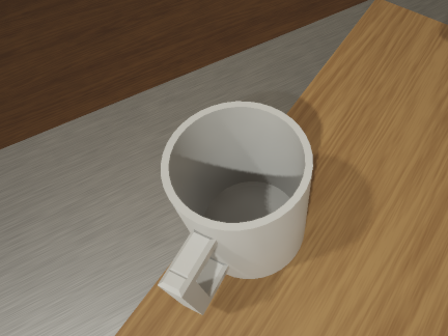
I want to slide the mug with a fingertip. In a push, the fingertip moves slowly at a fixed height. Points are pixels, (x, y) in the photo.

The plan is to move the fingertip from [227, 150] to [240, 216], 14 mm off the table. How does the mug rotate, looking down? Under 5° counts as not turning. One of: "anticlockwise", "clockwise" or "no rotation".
no rotation
